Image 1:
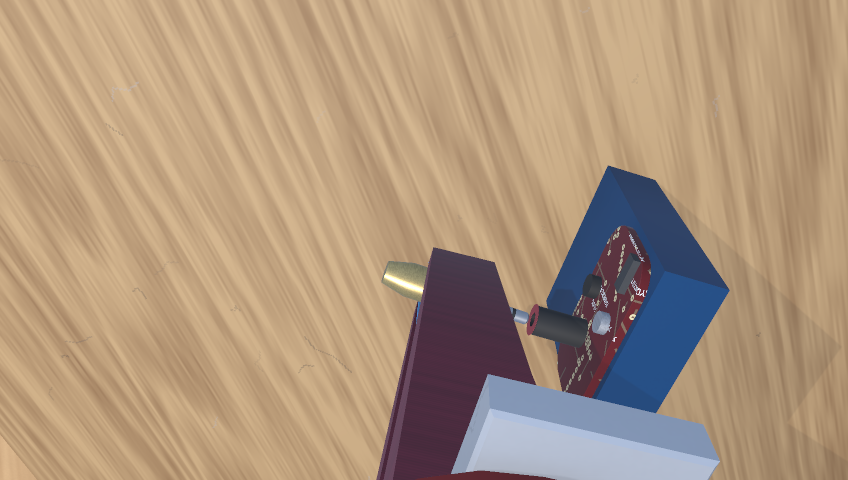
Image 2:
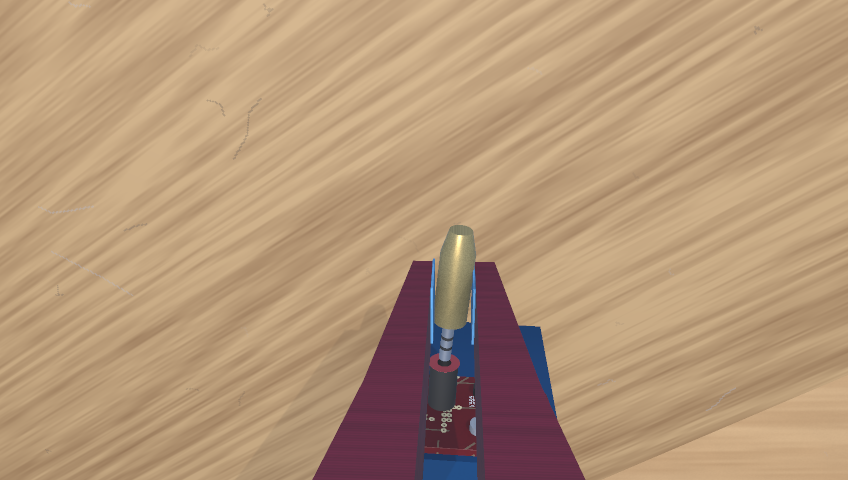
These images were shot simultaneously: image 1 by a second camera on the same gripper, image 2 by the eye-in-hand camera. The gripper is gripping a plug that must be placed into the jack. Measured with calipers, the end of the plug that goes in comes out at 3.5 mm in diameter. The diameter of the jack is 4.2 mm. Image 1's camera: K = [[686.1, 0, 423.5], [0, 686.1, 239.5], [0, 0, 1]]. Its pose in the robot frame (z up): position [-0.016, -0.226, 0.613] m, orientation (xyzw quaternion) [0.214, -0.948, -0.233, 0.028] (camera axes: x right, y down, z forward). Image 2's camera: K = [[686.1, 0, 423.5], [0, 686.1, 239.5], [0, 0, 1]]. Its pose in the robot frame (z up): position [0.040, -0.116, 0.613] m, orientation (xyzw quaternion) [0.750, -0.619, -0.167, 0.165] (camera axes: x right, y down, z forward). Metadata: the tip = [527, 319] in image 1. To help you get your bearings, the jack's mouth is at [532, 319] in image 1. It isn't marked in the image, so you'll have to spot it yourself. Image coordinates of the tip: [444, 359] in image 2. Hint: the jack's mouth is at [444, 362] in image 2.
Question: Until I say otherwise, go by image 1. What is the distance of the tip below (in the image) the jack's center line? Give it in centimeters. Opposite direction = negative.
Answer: 0.03

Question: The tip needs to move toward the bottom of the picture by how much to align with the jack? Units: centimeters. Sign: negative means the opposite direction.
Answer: -0.03

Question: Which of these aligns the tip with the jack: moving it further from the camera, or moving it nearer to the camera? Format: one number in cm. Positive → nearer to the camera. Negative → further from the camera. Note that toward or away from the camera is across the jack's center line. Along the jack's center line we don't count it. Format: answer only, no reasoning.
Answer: -0.04

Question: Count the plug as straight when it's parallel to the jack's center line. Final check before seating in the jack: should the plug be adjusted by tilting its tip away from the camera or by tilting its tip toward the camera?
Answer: It should be adjusted by tilting its tip 2° toward the camera.

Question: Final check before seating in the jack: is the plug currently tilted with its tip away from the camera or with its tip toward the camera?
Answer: It is tilted with its tip 2° away from the camera.

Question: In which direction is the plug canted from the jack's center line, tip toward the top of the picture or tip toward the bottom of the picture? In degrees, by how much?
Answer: Down, 2°

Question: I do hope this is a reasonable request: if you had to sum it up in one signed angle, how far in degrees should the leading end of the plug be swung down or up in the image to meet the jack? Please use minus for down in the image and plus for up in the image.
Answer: +2°
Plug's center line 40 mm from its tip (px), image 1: [394, 274]
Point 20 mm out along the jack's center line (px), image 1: [466, 300]
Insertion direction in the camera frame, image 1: [0.96, 0.28, 0.09]
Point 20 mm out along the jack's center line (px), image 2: [448, 305]
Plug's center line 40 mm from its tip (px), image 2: [460, 239]
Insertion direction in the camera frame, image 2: [-0.04, 0.89, 0.46]
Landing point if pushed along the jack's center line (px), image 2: [444, 363]
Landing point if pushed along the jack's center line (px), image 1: [532, 320]
